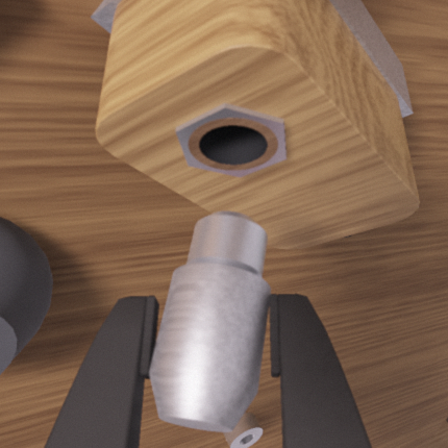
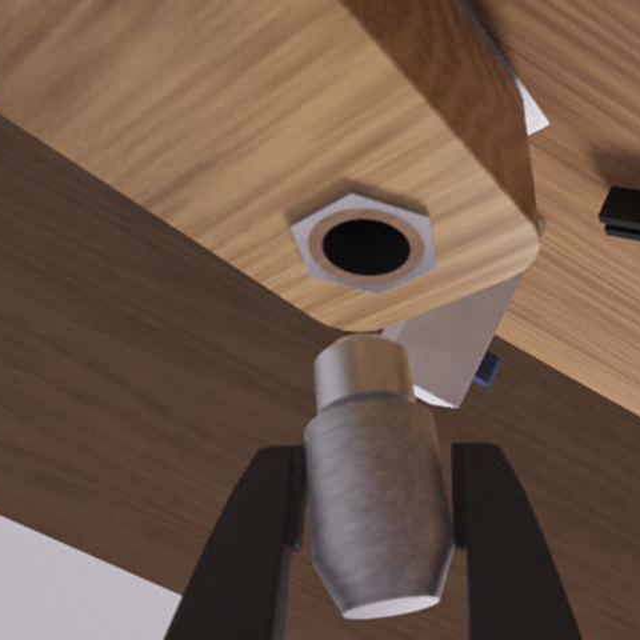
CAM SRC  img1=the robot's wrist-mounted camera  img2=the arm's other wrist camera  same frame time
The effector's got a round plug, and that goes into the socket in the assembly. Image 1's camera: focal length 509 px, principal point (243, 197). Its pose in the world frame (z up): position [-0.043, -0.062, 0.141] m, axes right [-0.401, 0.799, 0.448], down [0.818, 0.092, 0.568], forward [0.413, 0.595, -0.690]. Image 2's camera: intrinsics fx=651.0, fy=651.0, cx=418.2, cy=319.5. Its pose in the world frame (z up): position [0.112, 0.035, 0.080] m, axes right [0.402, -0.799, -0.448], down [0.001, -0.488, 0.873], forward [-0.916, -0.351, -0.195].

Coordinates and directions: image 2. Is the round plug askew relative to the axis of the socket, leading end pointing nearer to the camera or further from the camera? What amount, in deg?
nearer, 1°
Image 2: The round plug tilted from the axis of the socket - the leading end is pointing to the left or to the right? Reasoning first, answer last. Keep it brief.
Leading end at (360, 350)
30 mm back along its center line: (382, 530)
If it were straight, that would be at (347, 531)
The difference has a component of 34.7 px to the right
At about 6.99 px/mm, that's 34.7 / 6.99 = 5.0 mm
Its tail end leans asin(5.0 / 30) = 10° that way, so its leading end points to the left
Answer: left
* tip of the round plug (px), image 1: (233, 223)
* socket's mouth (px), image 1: (233, 146)
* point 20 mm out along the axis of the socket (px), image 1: (233, 220)
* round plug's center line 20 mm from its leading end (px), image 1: (216, 312)
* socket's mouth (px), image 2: (366, 248)
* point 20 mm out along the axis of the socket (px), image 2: (359, 340)
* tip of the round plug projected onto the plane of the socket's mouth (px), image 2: (367, 252)
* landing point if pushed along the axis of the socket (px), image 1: (232, 143)
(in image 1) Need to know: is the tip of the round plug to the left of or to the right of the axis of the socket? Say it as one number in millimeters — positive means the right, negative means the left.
-0.1
